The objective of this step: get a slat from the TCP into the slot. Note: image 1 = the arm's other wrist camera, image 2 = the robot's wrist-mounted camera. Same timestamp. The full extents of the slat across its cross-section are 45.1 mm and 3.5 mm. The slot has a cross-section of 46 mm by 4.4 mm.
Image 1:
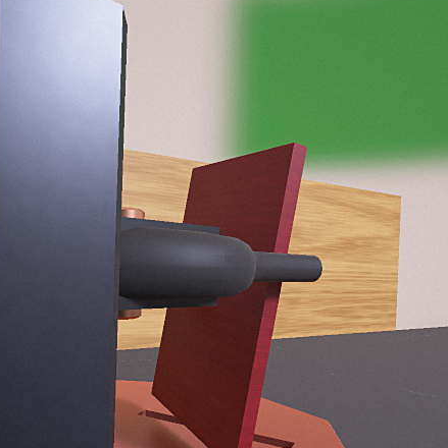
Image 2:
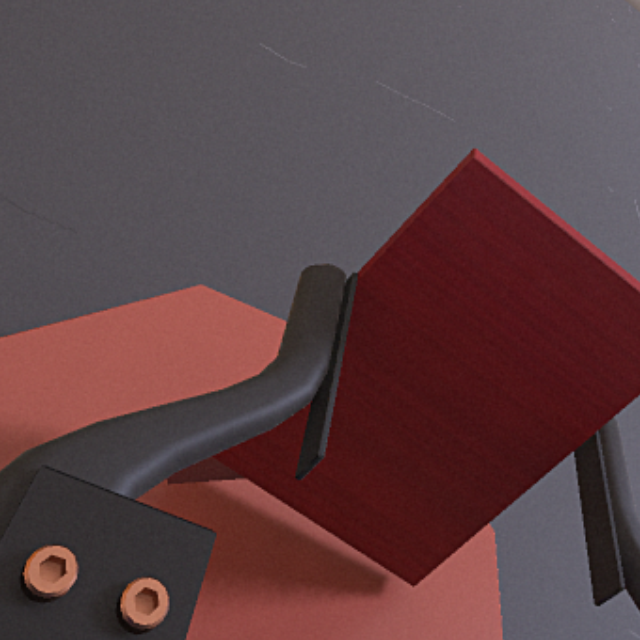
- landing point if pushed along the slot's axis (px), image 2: (300, 523)
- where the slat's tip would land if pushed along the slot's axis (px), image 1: (189, 441)
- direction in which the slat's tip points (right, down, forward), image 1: [-0.18, 0.98, 0.00]

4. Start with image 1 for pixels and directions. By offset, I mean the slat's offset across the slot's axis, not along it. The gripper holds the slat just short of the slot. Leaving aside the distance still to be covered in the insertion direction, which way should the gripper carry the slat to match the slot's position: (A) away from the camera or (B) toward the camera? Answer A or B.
A

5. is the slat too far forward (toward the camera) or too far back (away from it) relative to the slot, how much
too far forward, 9.5 mm
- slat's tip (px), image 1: (190, 425)
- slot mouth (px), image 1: (210, 427)
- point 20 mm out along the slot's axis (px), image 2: (347, 403)

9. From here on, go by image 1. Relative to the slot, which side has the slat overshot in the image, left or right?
Left

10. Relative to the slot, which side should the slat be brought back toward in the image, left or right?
Right
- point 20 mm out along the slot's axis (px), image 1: (212, 355)
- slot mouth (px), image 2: (290, 463)
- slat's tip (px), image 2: (312, 512)

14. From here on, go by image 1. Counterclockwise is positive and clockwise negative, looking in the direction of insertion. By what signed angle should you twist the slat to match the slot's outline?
+34°

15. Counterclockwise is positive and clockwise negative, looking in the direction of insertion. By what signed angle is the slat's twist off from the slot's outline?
-34°

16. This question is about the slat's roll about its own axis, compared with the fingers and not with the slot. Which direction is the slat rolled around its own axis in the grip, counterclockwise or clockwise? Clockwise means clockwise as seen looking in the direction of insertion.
clockwise

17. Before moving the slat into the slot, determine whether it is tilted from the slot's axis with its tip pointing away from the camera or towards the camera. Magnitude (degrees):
1° towards

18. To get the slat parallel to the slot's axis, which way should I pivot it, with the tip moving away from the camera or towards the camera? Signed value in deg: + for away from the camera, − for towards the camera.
1

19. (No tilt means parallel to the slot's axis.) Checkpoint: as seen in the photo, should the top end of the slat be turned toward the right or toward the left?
left

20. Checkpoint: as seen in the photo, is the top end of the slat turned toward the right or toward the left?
right
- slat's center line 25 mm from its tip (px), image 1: (208, 328)

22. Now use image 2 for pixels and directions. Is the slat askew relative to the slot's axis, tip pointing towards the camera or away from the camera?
towards
